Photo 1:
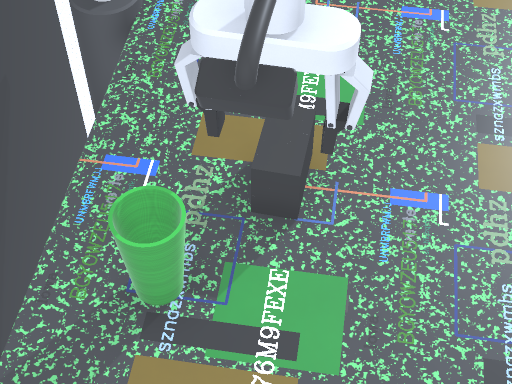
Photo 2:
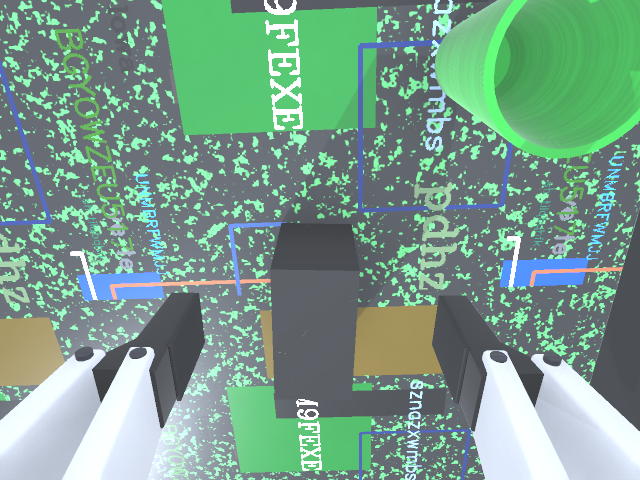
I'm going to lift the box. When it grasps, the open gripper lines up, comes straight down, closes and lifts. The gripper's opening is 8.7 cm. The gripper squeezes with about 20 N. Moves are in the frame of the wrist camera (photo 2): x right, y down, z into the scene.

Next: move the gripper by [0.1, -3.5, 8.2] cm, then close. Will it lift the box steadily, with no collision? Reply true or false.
false
